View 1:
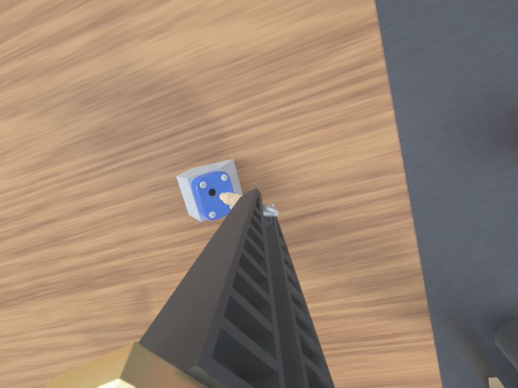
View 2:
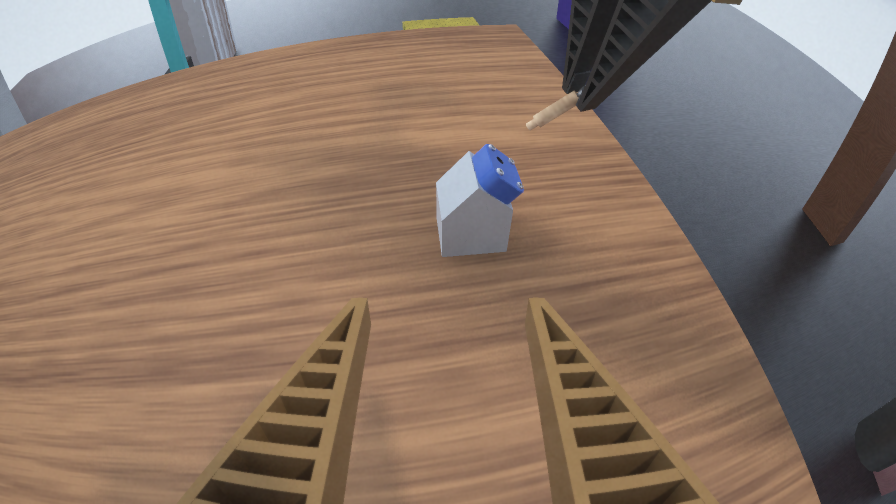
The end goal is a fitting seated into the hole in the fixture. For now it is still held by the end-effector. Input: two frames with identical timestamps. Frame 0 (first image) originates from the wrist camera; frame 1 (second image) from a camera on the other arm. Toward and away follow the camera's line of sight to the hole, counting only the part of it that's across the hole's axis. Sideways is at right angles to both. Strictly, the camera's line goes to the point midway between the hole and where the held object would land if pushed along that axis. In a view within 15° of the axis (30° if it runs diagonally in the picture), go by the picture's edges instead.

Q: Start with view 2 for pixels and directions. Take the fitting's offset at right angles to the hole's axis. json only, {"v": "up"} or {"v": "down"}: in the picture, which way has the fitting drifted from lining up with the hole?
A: {"v": "up"}
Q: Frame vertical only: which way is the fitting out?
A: Toward the top
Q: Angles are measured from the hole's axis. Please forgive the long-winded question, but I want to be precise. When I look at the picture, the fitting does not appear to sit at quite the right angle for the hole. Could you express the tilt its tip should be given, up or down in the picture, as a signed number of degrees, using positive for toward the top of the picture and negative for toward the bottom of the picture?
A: -9.3°
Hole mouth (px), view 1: (212, 192)
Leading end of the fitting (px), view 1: (222, 196)
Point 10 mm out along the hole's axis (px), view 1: (217, 193)
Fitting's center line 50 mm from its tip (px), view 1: (271, 211)
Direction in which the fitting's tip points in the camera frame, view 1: [-0.64, -0.17, 0.75]
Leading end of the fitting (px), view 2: (528, 127)
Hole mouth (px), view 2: (500, 160)
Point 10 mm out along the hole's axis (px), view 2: (511, 150)
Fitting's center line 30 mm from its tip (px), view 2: (568, 102)
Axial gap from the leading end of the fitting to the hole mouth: 28.8 mm
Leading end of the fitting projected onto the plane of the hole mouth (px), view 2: (495, 156)
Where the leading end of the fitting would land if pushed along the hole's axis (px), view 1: (207, 192)
